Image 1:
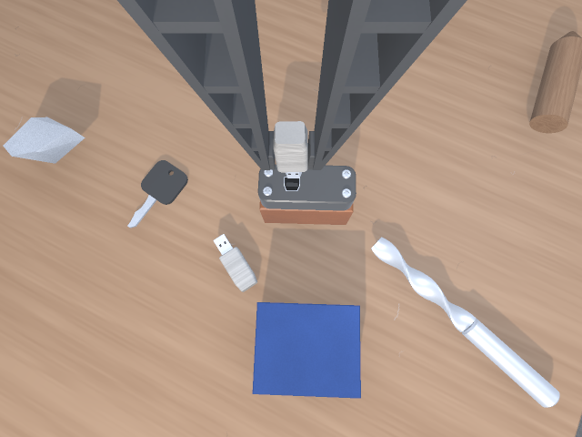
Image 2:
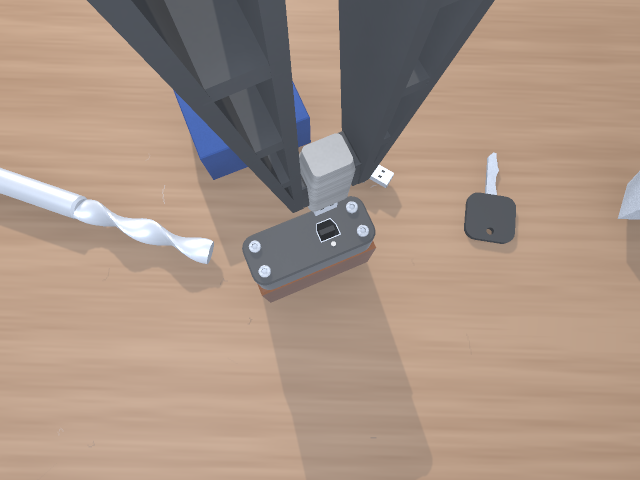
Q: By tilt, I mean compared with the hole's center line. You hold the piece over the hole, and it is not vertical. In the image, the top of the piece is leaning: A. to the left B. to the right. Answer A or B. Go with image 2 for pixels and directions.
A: B
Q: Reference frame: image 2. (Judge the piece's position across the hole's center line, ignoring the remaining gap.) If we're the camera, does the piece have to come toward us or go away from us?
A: toward us
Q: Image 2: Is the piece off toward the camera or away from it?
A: away
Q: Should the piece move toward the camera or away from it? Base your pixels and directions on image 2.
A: toward
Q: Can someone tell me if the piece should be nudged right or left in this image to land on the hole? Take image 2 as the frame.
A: It should be nudged right.
